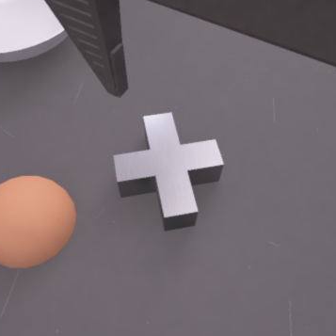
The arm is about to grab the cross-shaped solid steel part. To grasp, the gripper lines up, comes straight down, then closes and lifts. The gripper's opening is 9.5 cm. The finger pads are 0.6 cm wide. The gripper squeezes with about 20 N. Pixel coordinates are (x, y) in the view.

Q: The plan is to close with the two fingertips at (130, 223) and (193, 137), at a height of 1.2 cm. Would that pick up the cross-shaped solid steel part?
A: Yes.
